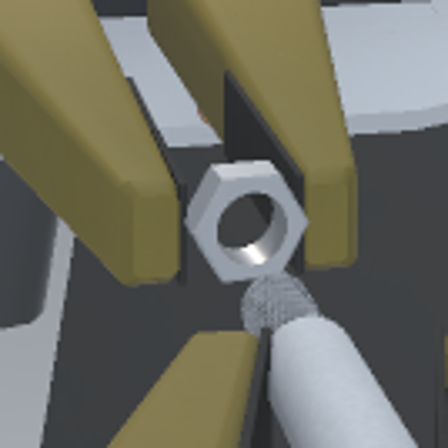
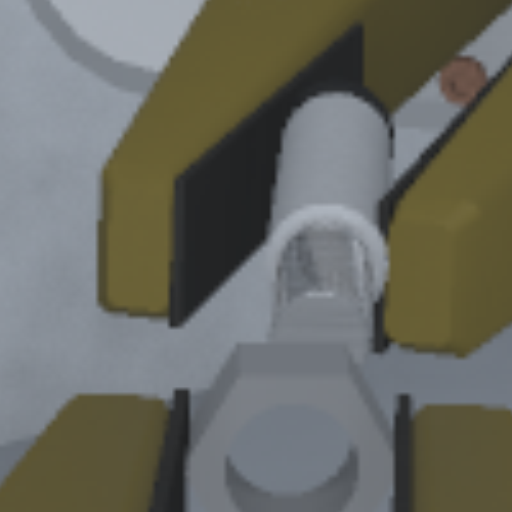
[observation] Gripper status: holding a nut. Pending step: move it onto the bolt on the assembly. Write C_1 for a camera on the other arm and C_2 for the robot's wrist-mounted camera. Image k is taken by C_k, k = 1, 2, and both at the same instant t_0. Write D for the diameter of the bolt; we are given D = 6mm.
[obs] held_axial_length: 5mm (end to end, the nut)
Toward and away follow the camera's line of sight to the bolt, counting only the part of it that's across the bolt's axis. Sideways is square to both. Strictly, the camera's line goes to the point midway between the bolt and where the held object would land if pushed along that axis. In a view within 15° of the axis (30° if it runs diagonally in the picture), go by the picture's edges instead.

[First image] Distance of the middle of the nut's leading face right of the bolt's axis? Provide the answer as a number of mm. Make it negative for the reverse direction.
2
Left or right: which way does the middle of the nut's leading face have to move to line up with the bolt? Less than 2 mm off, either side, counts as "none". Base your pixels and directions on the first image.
none
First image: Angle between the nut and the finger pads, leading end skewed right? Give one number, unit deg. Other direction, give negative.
4.1
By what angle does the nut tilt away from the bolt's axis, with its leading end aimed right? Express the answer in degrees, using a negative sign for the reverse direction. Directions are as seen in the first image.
3.7
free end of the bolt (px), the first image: (274, 305)
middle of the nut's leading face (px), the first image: (252, 228)
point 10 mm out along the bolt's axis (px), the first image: (253, 266)
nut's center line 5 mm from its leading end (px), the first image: (239, 213)
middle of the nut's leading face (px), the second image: (288, 430)
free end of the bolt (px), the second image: (319, 341)
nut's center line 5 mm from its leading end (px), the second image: (291, 468)
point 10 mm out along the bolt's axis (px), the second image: (313, 405)
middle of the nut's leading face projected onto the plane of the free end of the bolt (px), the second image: (300, 320)
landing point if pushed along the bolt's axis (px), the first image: (287, 290)
